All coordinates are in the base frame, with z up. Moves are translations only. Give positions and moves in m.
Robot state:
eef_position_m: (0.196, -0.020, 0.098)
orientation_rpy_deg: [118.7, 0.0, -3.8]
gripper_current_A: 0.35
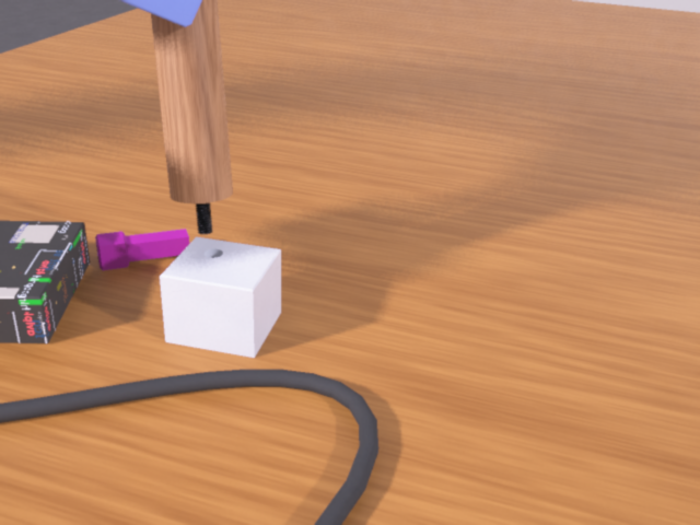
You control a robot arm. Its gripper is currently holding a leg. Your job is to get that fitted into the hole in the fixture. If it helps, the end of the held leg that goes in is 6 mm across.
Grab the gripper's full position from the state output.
(0.196, -0.020, 0.098)
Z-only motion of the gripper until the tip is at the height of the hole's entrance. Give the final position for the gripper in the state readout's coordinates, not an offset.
(0.196, -0.020, 0.094)
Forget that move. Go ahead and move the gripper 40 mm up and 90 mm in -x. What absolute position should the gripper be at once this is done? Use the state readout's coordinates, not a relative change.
(0.106, -0.020, 0.138)
